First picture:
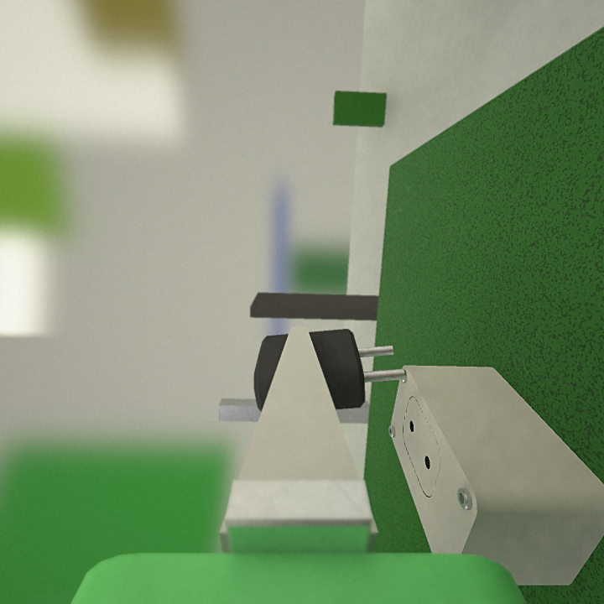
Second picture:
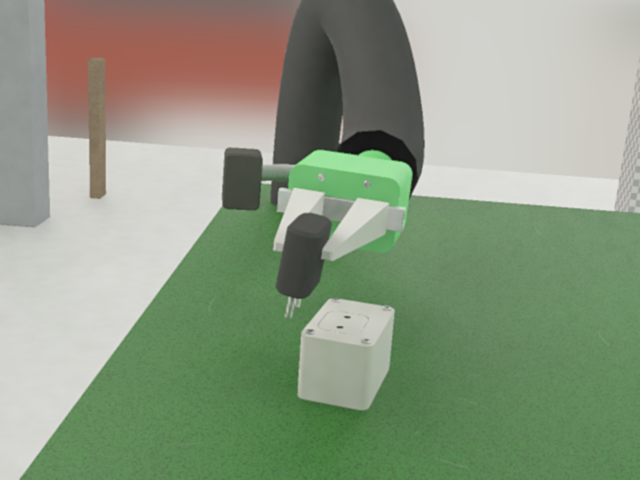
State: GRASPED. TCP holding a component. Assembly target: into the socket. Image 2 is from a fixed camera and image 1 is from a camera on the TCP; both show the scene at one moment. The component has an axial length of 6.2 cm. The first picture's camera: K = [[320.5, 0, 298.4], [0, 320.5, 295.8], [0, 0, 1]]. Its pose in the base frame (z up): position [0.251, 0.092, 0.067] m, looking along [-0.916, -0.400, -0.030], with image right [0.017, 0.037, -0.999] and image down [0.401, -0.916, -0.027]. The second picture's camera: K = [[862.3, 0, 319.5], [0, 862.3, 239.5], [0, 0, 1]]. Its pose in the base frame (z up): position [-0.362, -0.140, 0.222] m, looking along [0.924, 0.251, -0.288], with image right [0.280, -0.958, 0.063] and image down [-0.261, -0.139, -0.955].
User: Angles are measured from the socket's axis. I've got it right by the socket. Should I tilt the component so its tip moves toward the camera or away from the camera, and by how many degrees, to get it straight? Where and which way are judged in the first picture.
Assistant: Tip away from the camera, 7°
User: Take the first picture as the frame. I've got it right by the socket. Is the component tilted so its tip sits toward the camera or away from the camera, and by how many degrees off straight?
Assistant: Tip toward the camera, 7°
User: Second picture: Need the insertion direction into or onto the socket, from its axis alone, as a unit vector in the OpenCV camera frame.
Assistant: [-0.06, 0.96, 0.29]
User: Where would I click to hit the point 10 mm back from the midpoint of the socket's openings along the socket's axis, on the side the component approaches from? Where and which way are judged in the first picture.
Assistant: [396, 443]
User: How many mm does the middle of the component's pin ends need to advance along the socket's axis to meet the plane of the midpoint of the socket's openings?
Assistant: 8.5 mm
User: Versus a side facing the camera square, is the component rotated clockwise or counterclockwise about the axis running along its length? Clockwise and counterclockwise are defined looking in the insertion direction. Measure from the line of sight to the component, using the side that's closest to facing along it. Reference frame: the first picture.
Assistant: clockwise
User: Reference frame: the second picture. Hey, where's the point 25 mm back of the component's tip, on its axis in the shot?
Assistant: [299, 276]
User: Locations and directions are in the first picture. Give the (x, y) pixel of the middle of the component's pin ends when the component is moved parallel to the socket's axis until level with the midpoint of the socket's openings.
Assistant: [417, 361]
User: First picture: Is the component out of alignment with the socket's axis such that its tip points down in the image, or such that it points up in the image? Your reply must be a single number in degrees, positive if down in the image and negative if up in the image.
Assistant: -5
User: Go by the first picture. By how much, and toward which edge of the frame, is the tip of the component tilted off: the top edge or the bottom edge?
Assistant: 5° toward the top edge
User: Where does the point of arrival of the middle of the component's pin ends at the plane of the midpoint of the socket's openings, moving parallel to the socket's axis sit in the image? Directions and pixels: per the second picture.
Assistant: [291, 323]
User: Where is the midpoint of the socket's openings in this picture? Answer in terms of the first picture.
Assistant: [419, 443]
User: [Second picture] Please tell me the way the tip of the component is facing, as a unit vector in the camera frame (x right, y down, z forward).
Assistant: [-0.19, 0.92, 0.35]
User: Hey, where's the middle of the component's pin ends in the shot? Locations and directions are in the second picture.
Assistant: [292, 311]
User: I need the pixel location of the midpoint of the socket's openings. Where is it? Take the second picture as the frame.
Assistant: [343, 322]
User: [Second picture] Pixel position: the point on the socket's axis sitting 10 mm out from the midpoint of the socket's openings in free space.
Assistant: [344, 307]
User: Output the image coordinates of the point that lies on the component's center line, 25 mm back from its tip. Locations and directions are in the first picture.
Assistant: [342, 365]
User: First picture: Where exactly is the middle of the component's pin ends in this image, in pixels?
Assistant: [398, 361]
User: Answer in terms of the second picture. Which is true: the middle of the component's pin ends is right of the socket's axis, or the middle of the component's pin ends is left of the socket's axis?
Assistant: left
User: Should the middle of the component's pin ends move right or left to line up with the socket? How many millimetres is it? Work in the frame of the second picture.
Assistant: 33.7 mm right
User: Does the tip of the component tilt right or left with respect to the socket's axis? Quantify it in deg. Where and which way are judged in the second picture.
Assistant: 8° left
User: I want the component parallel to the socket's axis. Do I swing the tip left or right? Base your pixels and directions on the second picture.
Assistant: right
